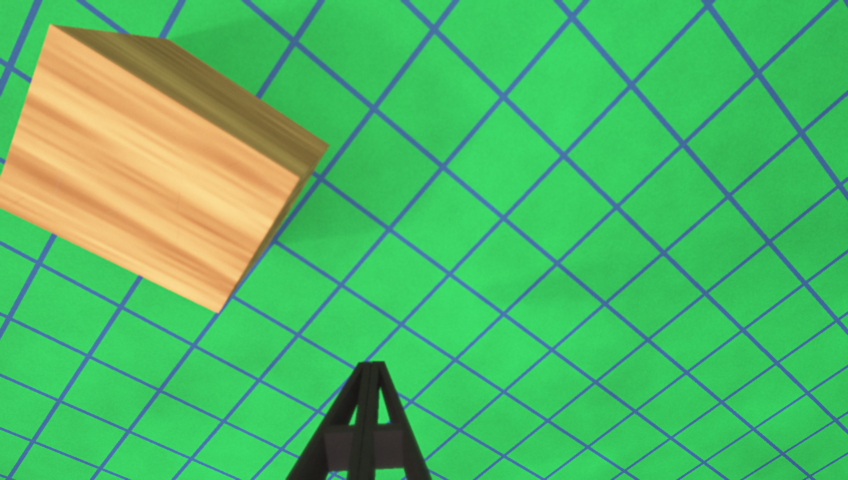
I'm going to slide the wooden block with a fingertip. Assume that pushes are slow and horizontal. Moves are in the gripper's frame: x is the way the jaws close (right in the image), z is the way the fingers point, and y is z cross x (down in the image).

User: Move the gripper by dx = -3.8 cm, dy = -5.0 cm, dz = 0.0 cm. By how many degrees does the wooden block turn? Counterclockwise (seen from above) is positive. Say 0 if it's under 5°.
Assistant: 0

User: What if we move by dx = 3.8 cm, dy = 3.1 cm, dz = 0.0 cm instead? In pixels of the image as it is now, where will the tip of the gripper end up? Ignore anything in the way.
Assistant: (490, 439)

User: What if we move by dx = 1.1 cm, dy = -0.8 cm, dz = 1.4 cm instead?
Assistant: (407, 320)
